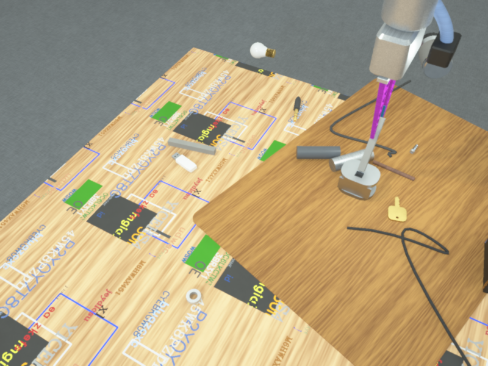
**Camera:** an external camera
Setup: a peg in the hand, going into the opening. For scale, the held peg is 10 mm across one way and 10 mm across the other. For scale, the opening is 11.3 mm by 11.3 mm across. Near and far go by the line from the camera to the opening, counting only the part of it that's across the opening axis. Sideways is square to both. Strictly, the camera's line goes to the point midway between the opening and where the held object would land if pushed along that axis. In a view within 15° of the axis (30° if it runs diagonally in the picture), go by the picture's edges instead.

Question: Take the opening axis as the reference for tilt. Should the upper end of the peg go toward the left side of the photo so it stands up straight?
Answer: Yes
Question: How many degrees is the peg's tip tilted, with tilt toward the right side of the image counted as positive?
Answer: -5°
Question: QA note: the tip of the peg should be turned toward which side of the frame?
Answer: Right
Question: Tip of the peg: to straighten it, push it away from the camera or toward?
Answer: Away
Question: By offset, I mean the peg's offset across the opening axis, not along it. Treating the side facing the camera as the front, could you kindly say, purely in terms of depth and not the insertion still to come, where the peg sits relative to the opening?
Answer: Behind it
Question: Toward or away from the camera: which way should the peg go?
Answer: Toward the camera
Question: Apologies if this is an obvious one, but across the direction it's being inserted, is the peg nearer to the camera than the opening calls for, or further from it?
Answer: further
